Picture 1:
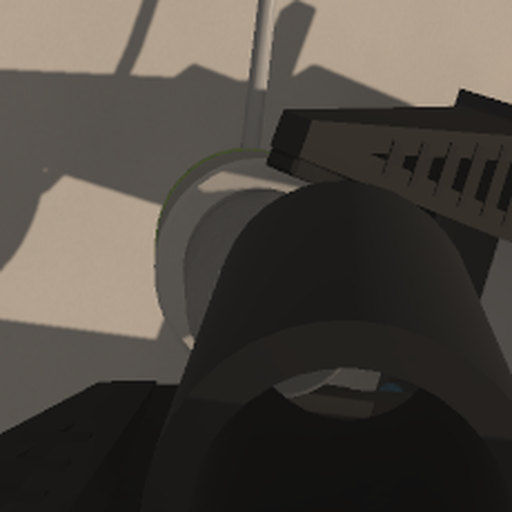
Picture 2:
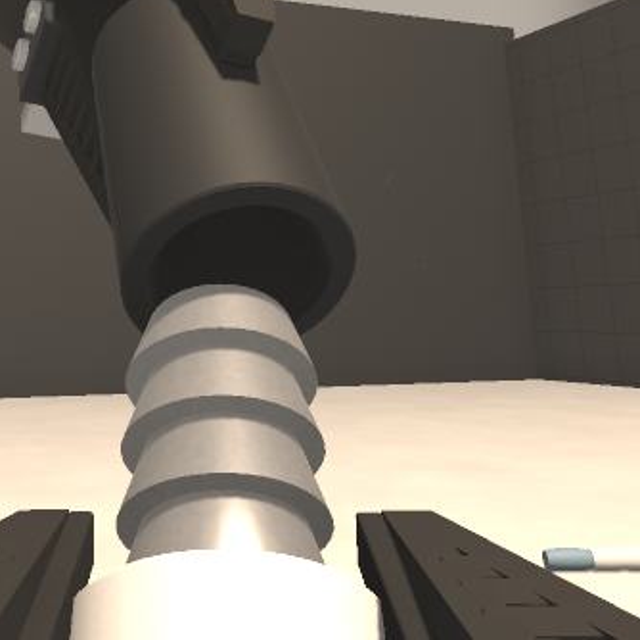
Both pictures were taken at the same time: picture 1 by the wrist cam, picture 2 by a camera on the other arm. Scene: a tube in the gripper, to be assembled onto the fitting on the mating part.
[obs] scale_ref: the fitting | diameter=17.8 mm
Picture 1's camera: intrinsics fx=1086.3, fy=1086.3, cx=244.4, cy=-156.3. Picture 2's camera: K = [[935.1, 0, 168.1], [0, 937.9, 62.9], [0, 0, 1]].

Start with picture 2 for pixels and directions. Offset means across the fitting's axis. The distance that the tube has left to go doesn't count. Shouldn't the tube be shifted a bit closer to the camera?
No

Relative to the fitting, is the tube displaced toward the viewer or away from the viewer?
Toward the viewer

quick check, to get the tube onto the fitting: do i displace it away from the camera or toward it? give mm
away from the camera, 4.8 mm

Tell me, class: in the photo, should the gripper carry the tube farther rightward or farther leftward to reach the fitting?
It should carry it farther leftward.

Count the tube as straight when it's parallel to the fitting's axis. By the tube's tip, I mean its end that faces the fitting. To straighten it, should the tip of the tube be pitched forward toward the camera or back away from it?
The tip should be pitched back away from the camera.

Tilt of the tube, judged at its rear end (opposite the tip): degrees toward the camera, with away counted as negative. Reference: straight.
-5°

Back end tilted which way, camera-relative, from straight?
Away from the camera.

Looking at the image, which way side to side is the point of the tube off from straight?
Right

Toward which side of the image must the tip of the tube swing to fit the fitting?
Left
